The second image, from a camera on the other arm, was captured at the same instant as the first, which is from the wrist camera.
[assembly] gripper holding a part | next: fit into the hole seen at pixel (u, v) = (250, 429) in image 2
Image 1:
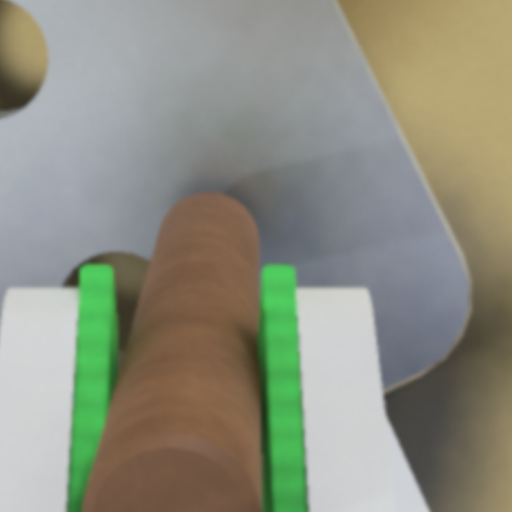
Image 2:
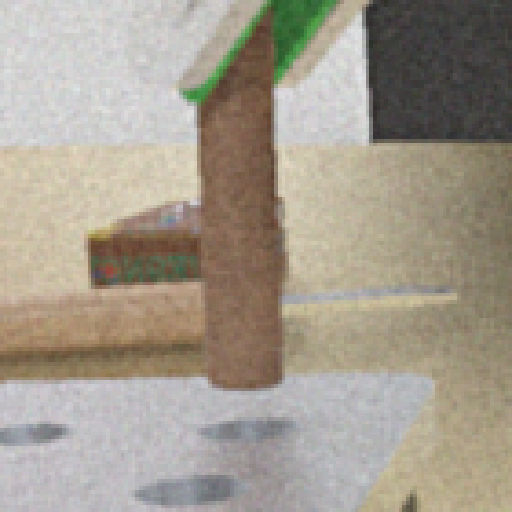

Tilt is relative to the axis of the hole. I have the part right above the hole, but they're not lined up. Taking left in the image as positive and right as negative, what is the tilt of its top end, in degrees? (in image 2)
-2°

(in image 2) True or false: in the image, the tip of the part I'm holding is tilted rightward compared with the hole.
False

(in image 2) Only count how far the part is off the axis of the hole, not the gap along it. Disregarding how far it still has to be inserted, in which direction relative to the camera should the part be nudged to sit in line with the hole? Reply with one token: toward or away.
toward
